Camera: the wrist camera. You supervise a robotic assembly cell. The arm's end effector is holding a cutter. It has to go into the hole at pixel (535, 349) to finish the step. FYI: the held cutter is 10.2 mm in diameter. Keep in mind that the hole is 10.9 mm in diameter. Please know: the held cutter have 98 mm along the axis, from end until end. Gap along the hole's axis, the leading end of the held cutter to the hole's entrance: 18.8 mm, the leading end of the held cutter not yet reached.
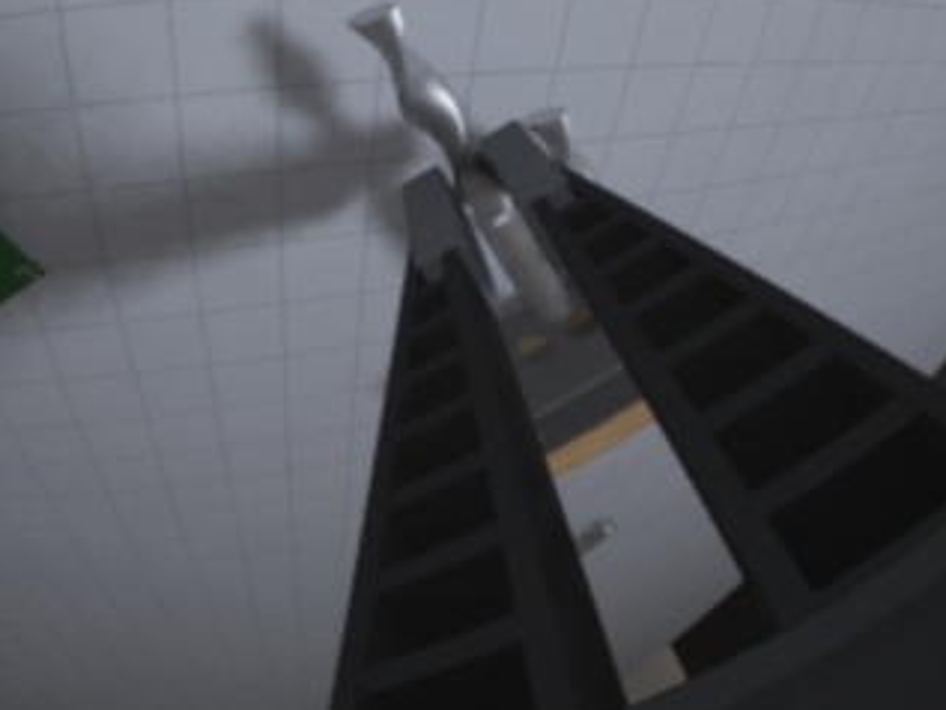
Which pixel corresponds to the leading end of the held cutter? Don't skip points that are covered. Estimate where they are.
[551, 307]
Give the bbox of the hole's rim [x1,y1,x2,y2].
[517, 332, 553, 366]
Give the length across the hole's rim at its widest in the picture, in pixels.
39 px
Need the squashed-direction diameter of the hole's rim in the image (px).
32 px
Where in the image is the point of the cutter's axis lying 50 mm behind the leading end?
[480, 190]
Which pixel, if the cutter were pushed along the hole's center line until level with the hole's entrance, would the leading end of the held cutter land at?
[571, 340]
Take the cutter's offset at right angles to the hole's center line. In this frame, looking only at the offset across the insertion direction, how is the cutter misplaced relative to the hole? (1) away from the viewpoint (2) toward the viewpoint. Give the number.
2
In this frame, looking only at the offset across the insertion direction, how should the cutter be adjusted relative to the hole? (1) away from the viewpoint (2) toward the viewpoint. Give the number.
1
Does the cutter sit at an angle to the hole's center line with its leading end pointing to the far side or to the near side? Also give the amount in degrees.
0 degrees
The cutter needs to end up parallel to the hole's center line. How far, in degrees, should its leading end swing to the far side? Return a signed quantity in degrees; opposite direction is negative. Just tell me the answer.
0
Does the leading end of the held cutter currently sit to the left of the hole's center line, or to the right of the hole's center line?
Right
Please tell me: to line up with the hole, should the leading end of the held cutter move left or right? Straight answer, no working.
Left
